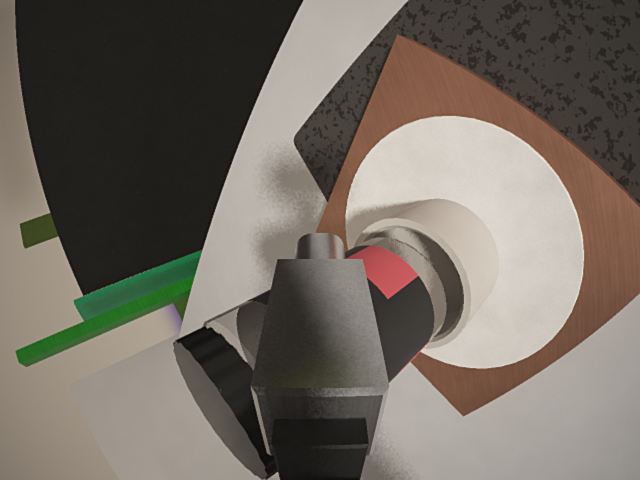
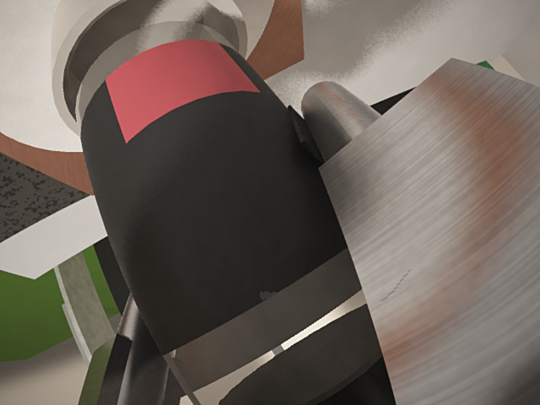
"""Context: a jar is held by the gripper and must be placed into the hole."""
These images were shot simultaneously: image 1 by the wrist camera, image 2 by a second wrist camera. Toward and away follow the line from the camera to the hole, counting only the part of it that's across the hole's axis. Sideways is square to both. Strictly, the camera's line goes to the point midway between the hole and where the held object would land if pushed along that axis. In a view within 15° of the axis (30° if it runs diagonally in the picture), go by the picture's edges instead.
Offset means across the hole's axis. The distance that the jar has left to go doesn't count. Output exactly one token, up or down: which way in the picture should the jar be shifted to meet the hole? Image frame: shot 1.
down
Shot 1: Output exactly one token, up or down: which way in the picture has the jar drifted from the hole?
up
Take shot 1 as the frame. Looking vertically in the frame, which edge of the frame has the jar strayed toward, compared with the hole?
The top edge
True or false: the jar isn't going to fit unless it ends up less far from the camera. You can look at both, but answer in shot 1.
False
